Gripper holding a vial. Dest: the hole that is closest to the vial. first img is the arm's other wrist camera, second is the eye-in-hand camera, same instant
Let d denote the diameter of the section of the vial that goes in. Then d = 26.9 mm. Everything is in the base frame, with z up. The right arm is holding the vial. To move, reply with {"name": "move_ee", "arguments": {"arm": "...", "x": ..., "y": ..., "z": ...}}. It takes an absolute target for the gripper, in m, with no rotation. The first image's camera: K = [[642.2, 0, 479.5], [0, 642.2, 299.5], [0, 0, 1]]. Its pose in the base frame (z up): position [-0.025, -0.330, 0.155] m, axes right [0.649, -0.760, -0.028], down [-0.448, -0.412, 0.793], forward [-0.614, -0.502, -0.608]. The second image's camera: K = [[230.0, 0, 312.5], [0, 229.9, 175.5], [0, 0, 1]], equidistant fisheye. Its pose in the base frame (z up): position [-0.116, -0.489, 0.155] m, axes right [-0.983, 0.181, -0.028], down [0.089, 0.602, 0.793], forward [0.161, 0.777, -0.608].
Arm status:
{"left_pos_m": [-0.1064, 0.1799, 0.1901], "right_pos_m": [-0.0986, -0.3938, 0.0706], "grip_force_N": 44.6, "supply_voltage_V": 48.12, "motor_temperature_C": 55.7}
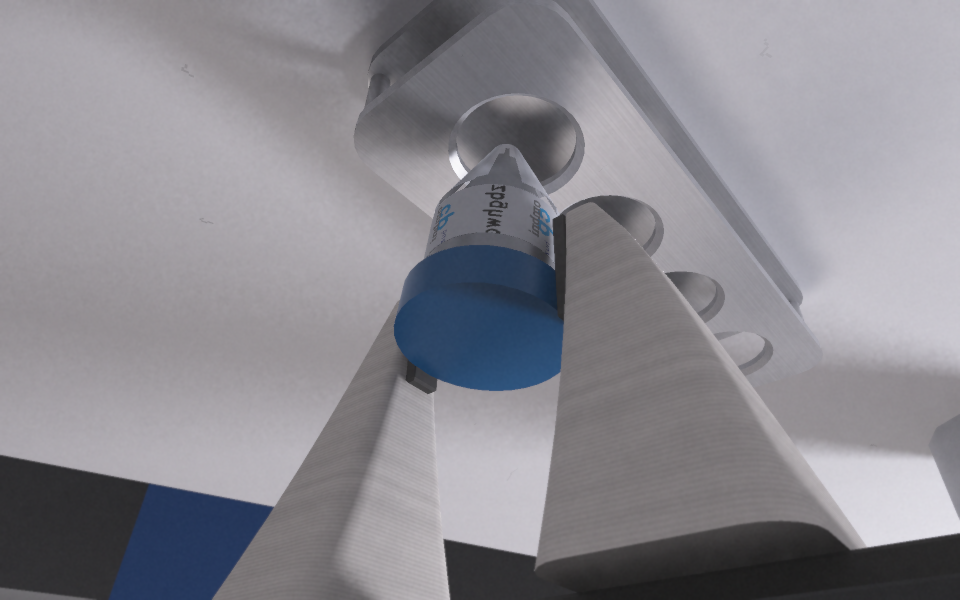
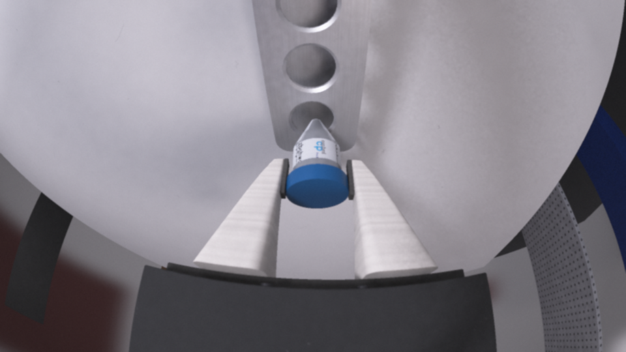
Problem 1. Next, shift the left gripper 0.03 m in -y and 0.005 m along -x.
{"name": "move_ee", "arguments": {"arm": "left", "x": -0.1114, "y": 0.1499, "z": 0.1901}}
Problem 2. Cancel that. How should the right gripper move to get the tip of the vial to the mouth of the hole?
{"name": "move_ee", "arguments": {"arm": "right", "x": -0.0965, "y": -0.3950, "z": 0.0702}}
